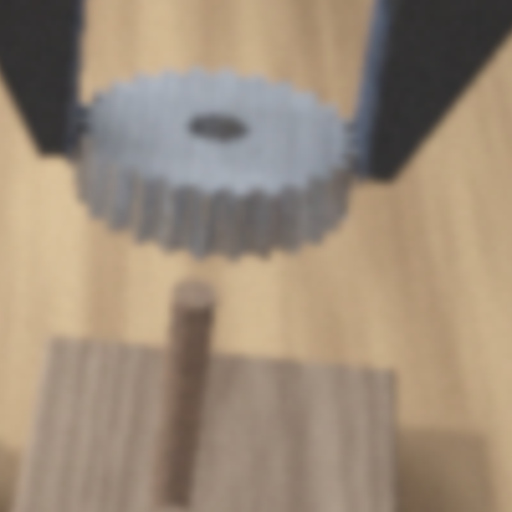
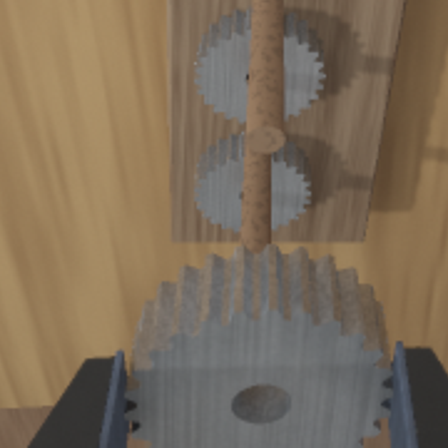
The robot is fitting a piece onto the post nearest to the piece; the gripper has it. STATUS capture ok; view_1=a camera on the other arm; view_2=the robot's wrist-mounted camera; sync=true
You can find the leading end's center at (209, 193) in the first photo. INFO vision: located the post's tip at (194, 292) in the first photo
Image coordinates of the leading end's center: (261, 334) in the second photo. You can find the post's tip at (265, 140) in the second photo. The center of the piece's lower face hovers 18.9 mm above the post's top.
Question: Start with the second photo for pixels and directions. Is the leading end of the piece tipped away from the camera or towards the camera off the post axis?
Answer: away
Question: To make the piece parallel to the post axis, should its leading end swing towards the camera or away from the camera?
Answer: towards
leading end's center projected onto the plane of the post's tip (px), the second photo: (264, 185)
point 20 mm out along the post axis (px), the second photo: (262, 296)
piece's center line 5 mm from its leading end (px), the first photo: (215, 148)
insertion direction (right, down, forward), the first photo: [-0.02, 0.72, 0.69]
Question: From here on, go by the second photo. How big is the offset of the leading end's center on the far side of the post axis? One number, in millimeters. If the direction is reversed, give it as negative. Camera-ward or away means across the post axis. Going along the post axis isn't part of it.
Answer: 8.9
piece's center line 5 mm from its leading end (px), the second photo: (261, 381)
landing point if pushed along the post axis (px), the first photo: (192, 342)
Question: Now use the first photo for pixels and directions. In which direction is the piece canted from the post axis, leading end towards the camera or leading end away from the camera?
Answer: towards
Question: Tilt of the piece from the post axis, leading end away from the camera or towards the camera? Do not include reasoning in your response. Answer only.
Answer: towards
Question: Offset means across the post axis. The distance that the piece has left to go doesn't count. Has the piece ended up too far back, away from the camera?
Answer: No
